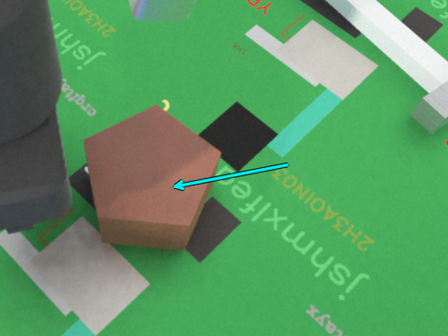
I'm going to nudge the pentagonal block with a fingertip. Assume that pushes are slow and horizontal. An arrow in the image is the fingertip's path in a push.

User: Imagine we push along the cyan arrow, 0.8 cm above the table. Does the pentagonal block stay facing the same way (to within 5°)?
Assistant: Yes
